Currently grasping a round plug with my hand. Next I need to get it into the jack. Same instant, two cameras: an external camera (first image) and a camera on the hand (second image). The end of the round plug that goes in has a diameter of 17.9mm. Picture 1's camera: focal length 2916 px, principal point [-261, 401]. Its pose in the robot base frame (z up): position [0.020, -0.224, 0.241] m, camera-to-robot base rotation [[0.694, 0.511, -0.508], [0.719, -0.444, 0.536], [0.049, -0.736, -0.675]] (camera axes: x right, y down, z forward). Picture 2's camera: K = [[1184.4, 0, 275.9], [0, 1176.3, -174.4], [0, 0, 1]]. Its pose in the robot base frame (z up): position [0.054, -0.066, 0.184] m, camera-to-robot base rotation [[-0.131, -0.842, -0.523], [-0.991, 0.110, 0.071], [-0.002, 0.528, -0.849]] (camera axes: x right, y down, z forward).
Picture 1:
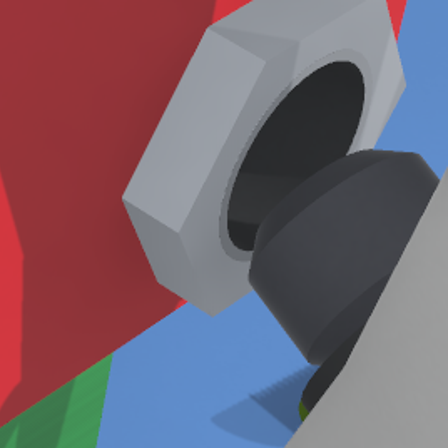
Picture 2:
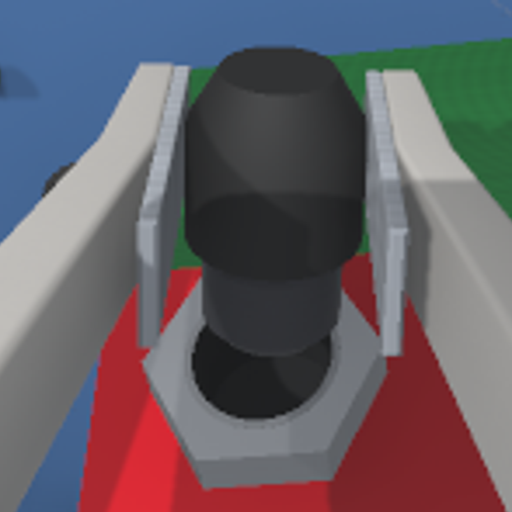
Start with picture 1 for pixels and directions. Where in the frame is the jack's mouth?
[296, 156]
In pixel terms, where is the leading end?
[317, 196]
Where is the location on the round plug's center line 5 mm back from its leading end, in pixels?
[351, 241]
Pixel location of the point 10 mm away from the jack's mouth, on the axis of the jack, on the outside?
[389, 212]
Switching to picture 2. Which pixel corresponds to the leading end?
[270, 325]
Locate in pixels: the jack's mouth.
[261, 353]
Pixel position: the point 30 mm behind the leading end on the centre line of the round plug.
[276, 113]
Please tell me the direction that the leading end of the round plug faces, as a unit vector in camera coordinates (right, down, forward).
[-0.03, 0.98, 0.21]
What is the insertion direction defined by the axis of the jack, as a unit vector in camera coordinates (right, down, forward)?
[0.13, 0.84, 0.52]
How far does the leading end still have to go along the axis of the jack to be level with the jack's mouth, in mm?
3.8 mm
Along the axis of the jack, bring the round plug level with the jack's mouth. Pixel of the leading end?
[274, 343]
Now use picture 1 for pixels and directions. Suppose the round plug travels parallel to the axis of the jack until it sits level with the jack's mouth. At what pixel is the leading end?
[281, 175]
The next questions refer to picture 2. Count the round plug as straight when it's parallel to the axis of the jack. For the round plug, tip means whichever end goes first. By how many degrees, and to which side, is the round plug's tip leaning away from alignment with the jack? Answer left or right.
12 degrees, left
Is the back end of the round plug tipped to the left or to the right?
right
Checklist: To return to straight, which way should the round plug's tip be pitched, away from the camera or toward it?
The tip should be pitched 18° away from the camera.
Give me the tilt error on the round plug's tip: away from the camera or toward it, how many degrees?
Toward the camera, 18°
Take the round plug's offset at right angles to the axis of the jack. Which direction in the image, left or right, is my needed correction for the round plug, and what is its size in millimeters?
Left, 1.9 mm
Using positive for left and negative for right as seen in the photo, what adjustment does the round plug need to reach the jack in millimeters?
+1.9 mm
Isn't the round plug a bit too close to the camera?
No
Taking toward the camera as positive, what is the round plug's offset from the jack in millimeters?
-0.9 mm
